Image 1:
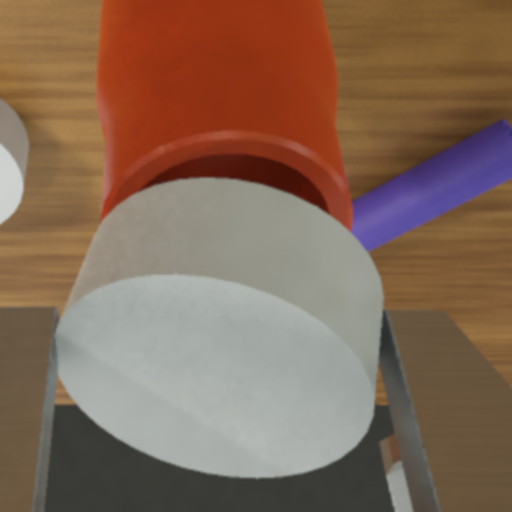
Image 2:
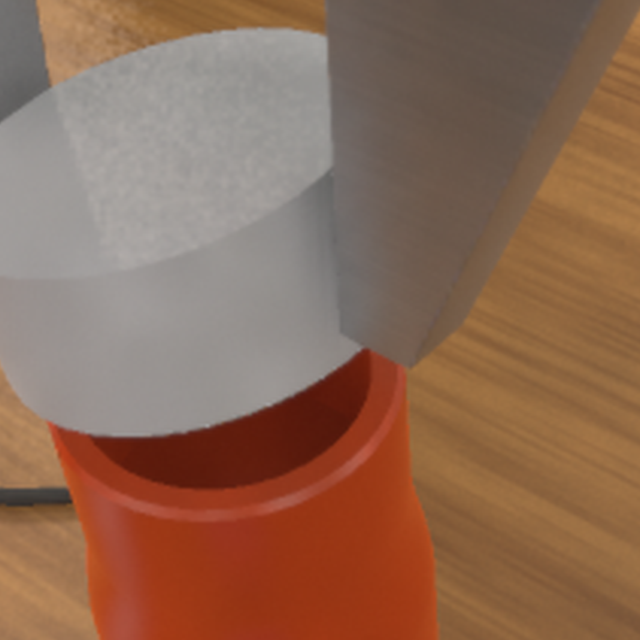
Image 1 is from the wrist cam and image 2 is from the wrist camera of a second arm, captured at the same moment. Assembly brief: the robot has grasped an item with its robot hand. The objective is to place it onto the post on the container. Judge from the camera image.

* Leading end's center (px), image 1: [232, 289]
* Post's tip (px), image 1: [226, 232]
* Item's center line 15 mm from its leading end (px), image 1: [209, 383]
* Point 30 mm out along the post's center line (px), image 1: [240, 424]
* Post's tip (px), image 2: [223, 376]
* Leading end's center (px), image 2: [208, 300]
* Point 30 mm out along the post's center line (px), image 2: [171, 104]
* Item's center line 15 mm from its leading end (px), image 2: [152, 149]
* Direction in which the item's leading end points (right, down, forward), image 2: [0.25, 0.69, 0.68]
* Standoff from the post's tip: 10 mm
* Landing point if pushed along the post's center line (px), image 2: [223, 379]
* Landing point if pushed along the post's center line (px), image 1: [227, 233]

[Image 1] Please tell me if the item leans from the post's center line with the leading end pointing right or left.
Right

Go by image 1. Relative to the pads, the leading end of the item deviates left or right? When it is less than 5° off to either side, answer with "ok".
Right

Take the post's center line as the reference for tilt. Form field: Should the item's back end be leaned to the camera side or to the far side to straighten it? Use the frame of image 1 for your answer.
The back end should be leaned 2° to the far side.

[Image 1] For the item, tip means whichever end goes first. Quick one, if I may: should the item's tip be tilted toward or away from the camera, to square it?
Toward

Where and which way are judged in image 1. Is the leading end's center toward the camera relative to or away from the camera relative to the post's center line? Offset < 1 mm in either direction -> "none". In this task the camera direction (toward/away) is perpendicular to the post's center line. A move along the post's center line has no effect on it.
none
